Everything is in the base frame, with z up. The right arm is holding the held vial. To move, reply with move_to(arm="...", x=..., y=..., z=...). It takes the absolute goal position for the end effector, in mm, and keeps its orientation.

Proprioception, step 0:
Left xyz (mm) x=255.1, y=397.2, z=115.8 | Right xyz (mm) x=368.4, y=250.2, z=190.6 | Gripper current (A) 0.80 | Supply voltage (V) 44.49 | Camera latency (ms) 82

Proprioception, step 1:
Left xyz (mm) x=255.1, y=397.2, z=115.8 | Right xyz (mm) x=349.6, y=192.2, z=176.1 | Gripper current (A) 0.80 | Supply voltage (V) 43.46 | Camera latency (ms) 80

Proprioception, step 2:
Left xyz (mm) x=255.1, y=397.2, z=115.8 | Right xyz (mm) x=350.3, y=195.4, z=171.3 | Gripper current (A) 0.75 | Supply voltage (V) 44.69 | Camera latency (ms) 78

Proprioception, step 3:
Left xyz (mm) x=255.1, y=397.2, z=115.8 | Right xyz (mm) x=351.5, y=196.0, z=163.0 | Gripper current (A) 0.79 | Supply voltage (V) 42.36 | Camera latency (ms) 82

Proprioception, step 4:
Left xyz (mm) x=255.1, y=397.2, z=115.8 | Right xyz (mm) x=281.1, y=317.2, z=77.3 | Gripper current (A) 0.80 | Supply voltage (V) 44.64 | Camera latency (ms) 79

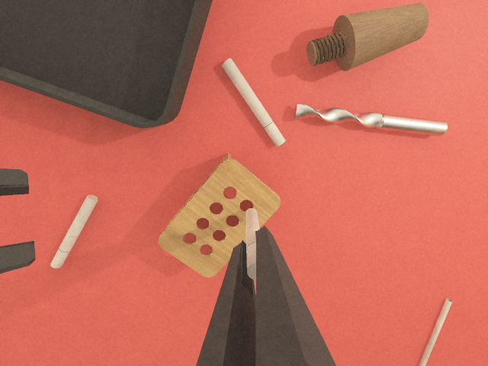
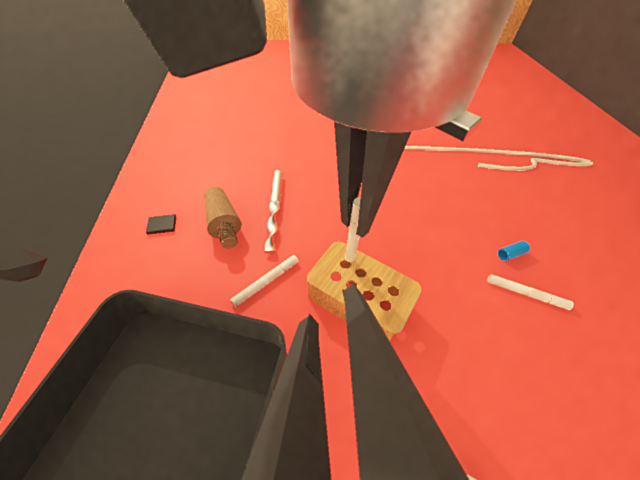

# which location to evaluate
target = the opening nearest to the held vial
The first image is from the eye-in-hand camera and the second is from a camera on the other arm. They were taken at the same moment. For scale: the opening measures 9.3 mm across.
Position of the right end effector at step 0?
x=368.4, y=250.2, z=190.6
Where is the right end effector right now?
x=281.1, y=317.2, z=77.3
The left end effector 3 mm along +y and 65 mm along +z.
move_to(arm="left", x=255.1, y=400.2, z=180.8)
